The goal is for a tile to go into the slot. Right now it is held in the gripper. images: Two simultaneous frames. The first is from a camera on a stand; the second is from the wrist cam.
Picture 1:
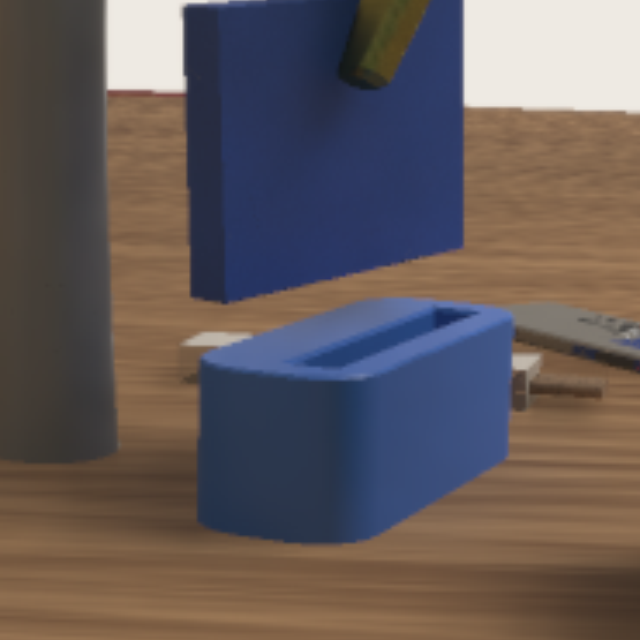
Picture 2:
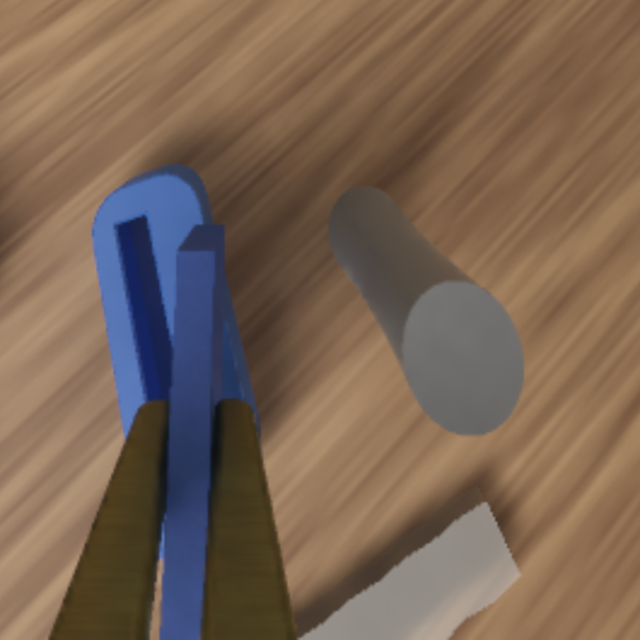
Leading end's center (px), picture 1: x=334, y=272
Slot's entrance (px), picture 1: x=389, y=335
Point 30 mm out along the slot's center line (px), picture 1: x=395, y=114
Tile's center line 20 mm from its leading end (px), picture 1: x=332, y=128
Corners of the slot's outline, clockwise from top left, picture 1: x=286, y=362, x=434, y=307, x=477, y=311, x=335, y=368
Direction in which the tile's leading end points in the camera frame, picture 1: [0.00, 0.97, 0.25]
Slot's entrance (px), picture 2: x=156, y=356
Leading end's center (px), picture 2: x=206, y=374
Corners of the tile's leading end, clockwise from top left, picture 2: x=195, y=224, x=224, y=224, x=219, y=554, x=183, y=555
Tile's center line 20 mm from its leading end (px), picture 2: x=198, y=410
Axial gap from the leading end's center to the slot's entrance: 7.3 mm
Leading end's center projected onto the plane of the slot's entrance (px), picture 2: x=208, y=360
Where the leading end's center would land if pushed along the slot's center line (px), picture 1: x=333, y=323
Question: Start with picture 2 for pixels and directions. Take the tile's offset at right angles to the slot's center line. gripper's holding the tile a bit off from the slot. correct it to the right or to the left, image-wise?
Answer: to the left
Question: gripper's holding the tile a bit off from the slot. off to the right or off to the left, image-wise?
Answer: to the right
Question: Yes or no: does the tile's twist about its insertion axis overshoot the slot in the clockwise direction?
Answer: Yes
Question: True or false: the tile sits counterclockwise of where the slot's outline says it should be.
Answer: False.
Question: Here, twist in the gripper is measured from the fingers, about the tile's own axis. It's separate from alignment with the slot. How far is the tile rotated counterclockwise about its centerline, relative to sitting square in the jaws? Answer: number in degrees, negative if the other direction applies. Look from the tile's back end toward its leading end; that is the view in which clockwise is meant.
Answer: 0
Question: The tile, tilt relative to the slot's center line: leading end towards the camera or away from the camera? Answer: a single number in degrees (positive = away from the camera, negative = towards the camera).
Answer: 3
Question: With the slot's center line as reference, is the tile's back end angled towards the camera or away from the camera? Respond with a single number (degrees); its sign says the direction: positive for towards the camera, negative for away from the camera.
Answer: 3
